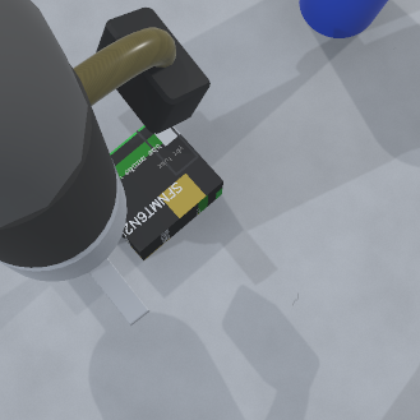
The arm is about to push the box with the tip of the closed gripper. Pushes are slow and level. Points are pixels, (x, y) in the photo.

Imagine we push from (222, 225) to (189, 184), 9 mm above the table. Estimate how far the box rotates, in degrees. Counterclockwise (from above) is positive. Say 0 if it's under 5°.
17
